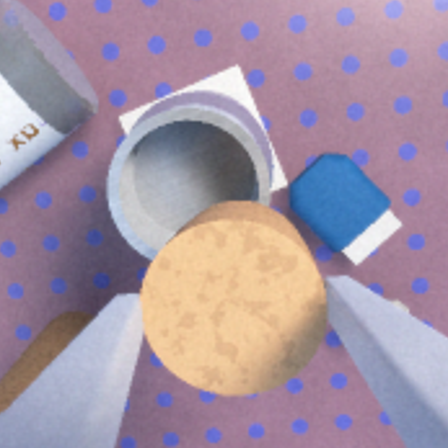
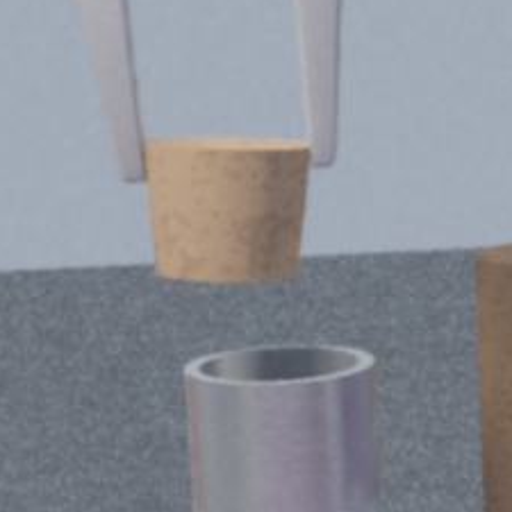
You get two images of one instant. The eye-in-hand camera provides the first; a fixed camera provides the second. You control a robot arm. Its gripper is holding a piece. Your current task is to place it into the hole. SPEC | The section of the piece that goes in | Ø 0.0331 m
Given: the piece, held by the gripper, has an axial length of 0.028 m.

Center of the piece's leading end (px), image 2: (226, 273)
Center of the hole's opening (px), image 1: (188, 190)
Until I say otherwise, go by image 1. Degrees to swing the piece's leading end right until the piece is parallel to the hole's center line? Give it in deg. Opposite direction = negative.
-4
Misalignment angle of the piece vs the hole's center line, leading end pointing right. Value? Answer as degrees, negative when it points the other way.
4
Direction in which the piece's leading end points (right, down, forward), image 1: [0.12, -0.23, 0.96]
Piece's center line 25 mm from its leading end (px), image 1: (233, 305)
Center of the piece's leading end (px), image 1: (239, 265)
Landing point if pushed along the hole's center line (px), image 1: (238, 248)
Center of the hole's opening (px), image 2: (279, 364)
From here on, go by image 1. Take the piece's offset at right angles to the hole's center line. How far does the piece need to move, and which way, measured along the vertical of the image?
14.4 mm toward the top
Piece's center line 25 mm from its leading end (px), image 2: (227, 156)
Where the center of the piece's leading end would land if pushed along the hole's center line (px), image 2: (231, 351)
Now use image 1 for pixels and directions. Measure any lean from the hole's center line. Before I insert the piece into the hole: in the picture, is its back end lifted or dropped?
Dropped
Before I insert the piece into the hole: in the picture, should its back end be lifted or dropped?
Lifted
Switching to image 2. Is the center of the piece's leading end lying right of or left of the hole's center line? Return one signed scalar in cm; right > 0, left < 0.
-1.00
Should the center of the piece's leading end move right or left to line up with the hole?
Right
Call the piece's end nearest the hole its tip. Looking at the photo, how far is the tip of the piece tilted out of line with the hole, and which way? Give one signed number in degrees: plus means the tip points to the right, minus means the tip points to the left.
-4°
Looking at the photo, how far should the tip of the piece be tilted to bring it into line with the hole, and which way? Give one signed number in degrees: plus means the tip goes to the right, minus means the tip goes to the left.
4°
